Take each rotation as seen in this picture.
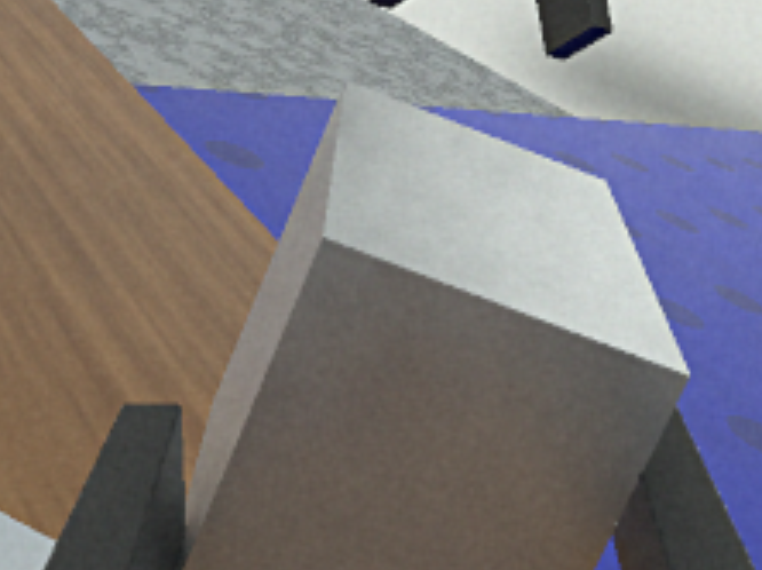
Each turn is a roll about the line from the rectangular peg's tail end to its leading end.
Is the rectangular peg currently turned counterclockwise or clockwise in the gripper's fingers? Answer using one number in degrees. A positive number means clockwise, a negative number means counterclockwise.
22
